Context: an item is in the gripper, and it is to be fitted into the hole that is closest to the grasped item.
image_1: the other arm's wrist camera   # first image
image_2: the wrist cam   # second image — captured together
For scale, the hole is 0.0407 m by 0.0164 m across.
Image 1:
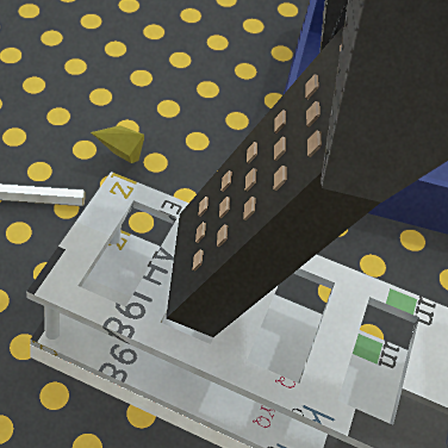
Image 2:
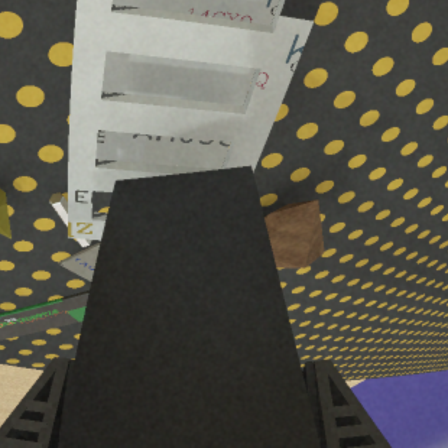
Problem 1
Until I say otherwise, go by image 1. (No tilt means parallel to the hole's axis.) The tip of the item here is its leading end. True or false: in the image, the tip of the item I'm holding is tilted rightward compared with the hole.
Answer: False
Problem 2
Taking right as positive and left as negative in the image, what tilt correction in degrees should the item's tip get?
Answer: 21.1°
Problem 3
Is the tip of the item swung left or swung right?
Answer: It's swung left.
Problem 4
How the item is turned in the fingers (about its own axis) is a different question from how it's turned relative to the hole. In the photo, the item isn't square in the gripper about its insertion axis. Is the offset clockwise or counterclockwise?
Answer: Counterclockwise
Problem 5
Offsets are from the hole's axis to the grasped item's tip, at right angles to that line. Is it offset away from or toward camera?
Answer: Toward
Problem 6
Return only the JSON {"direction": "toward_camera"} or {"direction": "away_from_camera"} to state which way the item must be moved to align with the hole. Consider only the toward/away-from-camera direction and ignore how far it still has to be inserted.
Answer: {"direction": "away_from_camera"}
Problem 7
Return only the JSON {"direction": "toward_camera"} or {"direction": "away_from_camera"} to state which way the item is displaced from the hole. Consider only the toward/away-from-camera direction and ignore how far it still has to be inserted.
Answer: {"direction": "toward_camera"}
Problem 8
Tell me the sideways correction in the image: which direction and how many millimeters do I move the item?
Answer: Right, 5 mm
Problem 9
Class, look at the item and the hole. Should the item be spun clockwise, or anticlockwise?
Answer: clockwise
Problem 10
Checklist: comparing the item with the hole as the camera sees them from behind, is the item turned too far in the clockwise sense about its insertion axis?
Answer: No
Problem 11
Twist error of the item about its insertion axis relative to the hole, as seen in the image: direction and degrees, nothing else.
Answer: counterclockwise 16.9°
